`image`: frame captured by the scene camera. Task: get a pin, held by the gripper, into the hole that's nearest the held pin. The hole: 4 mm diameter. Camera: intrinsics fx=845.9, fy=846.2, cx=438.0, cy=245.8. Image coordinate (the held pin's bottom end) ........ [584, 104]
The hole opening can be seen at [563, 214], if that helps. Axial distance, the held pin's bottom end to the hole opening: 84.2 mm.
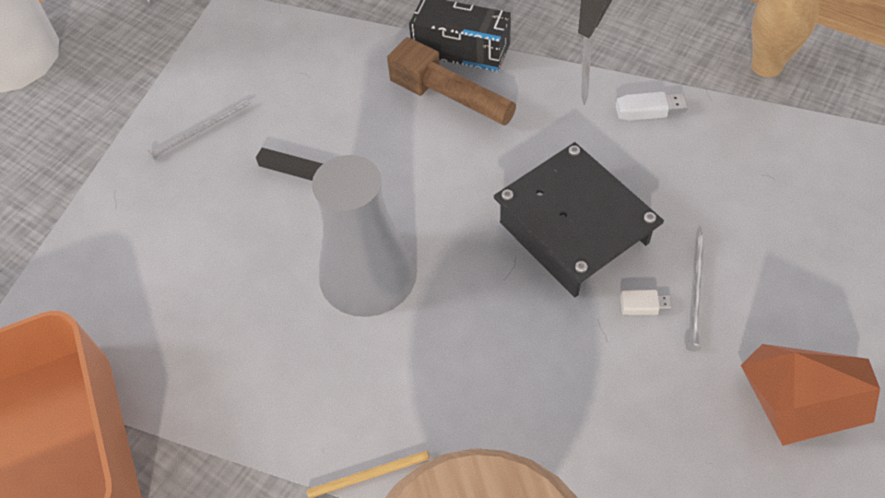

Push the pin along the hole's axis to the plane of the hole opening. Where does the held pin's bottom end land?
[569, 210]

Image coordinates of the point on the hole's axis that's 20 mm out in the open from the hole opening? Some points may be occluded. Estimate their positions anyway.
[566, 192]

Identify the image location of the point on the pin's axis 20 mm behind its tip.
[585, 70]

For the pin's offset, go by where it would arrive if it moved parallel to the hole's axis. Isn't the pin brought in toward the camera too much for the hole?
No

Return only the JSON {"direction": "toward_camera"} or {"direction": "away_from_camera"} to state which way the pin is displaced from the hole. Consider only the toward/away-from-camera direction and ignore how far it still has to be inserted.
{"direction": "away_from_camera"}

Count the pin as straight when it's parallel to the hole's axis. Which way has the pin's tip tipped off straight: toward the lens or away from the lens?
Toward the lens, by 6°.

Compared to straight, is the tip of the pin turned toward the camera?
Yes

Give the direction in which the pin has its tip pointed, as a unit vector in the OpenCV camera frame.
[0.09, 0.64, 0.77]

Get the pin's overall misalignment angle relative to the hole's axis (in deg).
7
